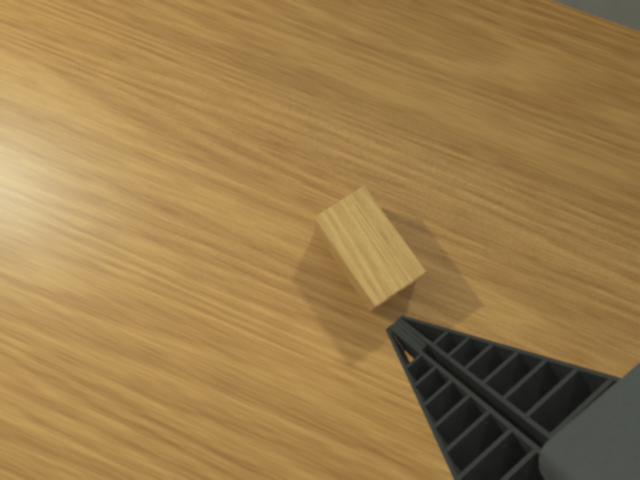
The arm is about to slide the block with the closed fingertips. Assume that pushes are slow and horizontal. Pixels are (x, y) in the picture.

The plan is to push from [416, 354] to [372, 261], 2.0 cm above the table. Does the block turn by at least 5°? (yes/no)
no
